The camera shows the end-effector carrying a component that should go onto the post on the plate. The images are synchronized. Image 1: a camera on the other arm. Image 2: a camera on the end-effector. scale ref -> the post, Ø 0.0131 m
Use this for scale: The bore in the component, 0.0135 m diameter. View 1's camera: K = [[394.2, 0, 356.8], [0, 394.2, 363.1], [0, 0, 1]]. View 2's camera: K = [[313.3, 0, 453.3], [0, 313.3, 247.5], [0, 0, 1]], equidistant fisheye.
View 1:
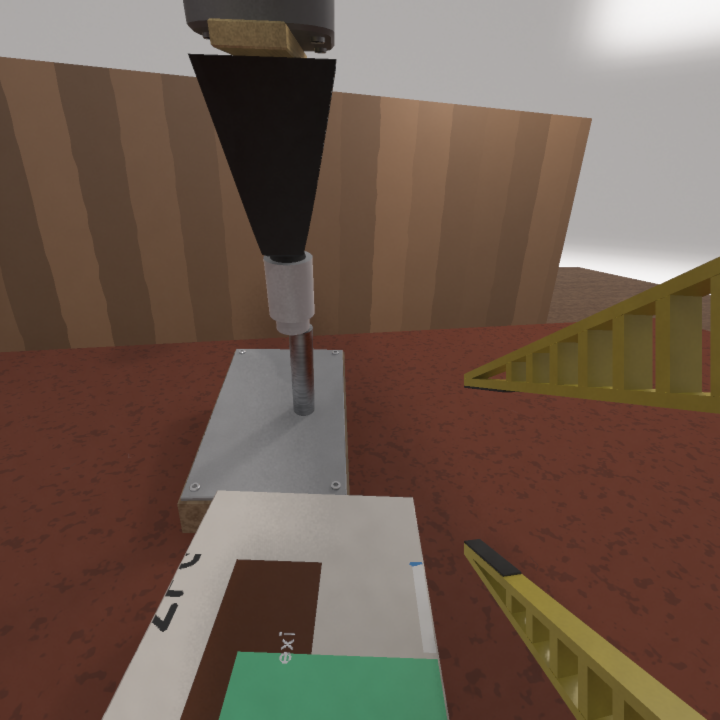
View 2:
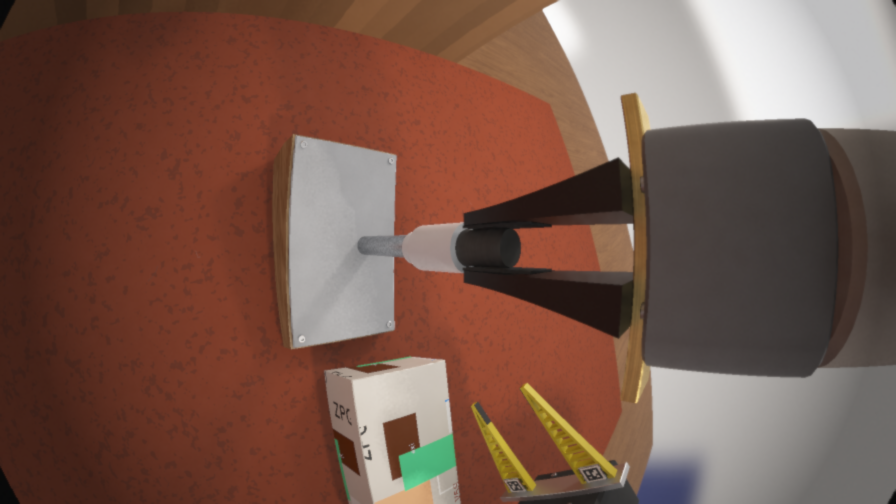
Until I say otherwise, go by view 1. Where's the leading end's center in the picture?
(293, 327)
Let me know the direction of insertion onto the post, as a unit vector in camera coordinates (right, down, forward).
[-0.04, 0.82, 0.57]
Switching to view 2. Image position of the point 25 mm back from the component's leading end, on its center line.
(447, 247)
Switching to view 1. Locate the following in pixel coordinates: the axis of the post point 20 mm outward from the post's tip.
(299, 293)
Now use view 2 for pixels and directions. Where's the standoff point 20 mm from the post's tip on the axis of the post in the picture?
(445, 247)
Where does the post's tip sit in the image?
(419, 246)
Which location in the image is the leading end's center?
(414, 247)
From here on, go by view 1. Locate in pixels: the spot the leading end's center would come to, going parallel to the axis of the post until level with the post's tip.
(293, 328)
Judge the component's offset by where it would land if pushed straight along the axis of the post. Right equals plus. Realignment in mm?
3.8 mm
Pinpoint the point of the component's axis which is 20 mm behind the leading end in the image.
(290, 292)
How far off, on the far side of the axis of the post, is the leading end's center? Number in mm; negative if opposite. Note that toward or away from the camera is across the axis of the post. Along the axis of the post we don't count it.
-0.3
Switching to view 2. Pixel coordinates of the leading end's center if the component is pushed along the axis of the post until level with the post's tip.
(414, 247)
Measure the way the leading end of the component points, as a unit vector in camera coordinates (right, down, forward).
[-0.72, 0.00, 0.70]
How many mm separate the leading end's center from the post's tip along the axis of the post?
0.4 mm
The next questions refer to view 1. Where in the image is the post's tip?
(300, 327)
